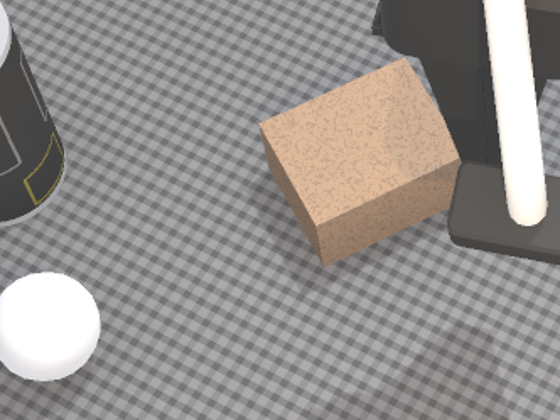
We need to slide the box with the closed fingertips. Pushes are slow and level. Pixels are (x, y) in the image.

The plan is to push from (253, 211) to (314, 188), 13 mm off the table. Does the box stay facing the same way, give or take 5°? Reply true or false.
true
